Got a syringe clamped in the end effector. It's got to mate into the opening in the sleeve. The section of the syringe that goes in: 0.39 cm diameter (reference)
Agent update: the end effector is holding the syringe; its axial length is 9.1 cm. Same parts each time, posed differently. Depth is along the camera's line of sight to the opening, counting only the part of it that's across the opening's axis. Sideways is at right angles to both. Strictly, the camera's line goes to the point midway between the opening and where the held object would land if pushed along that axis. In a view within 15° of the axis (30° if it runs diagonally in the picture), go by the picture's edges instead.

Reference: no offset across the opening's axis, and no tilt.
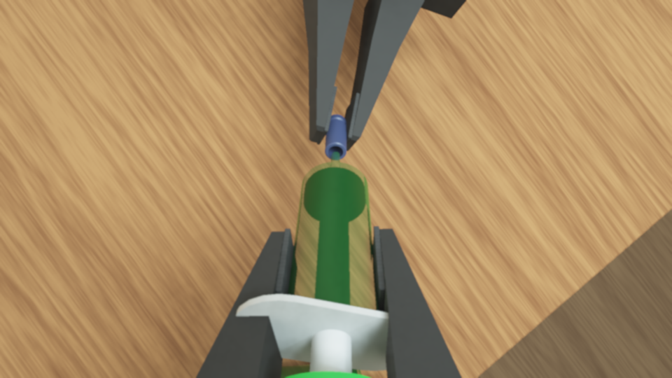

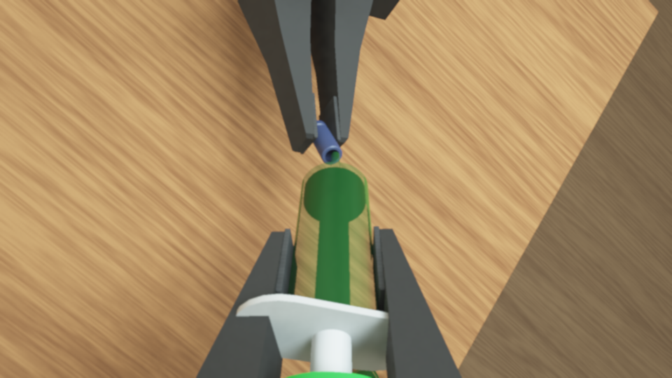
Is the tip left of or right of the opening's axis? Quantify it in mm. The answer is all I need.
1 mm right
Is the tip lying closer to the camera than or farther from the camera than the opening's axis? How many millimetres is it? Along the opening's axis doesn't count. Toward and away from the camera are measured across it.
0 mm
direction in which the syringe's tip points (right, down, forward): [0.01, -0.65, 0.76]

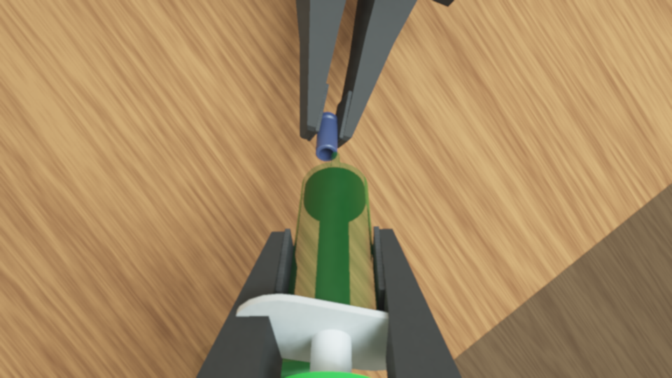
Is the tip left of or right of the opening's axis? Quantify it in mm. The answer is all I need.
4 mm right
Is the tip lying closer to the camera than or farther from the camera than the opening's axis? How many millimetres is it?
0 mm
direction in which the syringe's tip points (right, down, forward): [0.01, -0.65, 0.76]
